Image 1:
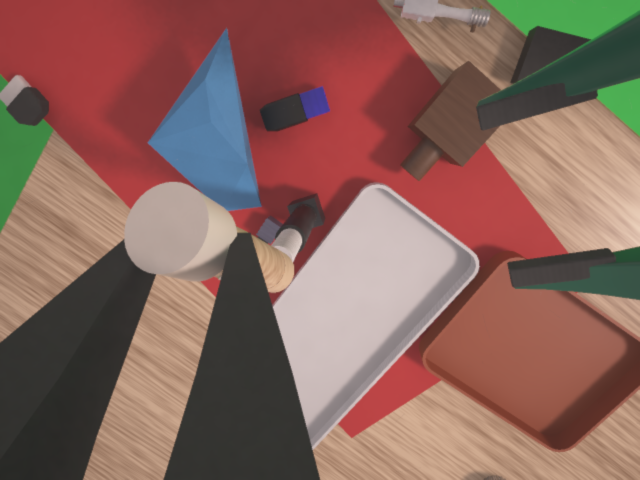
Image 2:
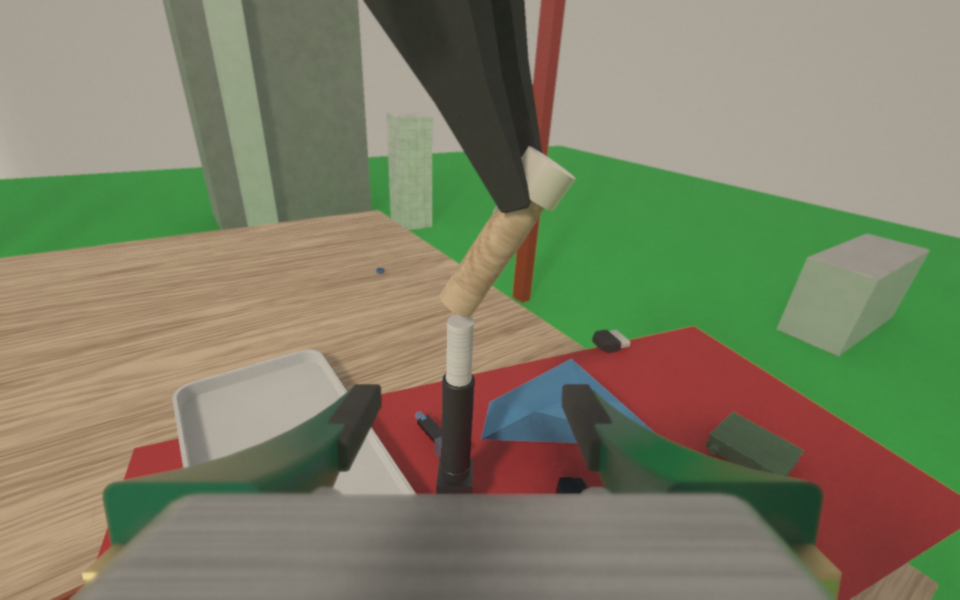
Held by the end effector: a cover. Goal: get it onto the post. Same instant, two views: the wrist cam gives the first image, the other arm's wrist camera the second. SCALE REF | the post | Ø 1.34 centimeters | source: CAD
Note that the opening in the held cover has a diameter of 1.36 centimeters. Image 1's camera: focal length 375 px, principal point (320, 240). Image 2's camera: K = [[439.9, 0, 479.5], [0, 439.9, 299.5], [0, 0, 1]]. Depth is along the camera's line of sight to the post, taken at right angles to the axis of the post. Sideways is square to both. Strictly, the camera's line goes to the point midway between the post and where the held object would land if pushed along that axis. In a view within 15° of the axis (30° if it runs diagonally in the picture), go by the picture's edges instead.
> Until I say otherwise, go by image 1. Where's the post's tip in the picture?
(278, 259)
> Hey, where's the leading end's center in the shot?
(274, 271)
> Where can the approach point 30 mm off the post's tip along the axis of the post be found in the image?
(263, 283)
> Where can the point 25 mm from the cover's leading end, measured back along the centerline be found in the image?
(252, 262)
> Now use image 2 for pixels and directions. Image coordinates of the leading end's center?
(456, 304)
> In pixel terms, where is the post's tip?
(460, 321)
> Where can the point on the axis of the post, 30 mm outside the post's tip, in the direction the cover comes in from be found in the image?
(462, 265)
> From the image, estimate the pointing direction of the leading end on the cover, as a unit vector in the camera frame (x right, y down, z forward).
[-0.53, 0.75, 0.39]
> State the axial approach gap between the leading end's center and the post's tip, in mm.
9
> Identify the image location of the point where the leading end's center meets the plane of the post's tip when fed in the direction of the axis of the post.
(455, 319)
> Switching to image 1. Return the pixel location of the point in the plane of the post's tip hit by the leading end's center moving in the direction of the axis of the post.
(277, 265)
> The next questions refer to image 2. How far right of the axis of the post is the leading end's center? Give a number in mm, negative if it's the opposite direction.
-3
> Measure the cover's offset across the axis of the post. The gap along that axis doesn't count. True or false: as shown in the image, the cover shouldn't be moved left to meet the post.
True
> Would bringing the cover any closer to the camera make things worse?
No
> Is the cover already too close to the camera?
No
